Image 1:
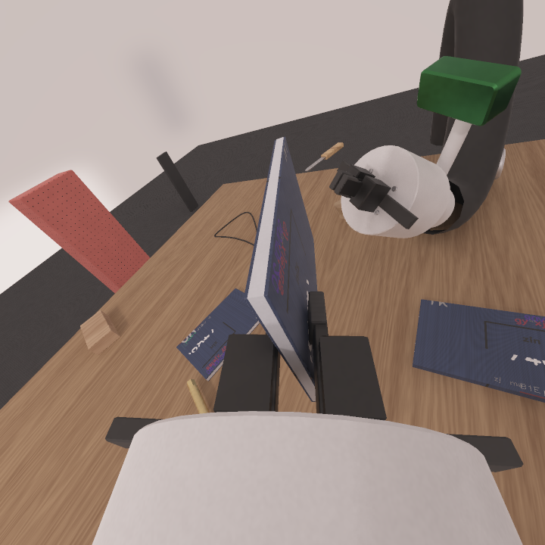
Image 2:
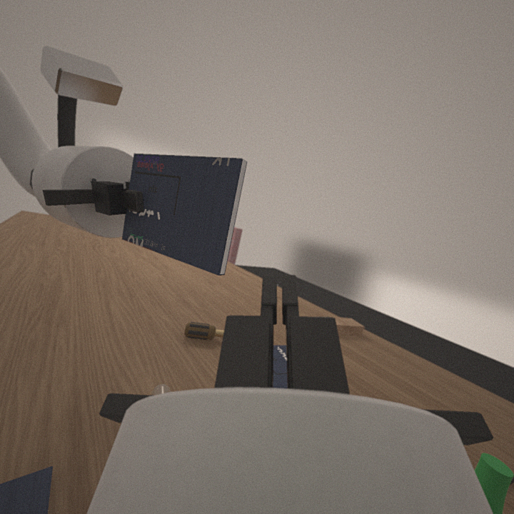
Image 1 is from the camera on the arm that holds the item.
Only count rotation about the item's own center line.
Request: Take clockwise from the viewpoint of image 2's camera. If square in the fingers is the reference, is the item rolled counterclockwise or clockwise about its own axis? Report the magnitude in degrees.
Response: clockwise, 15 degrees
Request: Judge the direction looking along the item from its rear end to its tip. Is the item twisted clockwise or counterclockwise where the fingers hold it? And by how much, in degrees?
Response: counterclockwise, 15 degrees
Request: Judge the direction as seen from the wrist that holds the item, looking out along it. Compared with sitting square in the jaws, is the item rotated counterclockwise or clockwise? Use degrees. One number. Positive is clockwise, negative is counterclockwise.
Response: -15
